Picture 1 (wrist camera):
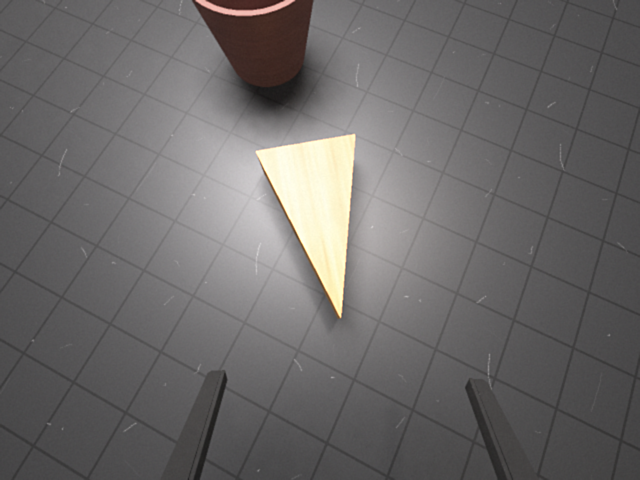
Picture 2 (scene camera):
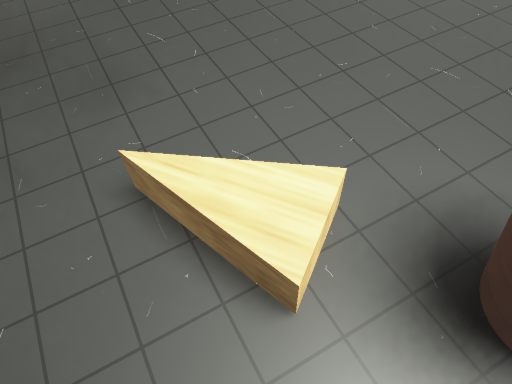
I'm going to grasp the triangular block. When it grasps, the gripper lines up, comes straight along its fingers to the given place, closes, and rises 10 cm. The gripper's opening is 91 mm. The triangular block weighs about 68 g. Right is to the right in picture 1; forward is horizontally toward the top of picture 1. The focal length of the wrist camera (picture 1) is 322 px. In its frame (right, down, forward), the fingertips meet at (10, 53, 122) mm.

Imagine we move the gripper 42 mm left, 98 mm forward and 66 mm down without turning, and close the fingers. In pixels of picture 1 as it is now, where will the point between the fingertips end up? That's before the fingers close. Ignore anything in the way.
(271, 201)

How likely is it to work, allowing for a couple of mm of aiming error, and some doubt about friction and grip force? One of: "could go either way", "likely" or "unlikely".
unlikely

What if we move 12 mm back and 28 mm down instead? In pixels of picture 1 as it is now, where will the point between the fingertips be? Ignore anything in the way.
(342, 397)

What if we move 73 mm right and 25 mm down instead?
(502, 369)

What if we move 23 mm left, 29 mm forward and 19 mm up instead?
(280, 297)

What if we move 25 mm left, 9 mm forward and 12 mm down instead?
(284, 351)

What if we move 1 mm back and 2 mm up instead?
(346, 382)

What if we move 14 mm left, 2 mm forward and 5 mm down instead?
(309, 369)

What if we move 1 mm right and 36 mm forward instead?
(347, 282)

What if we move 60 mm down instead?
(338, 360)
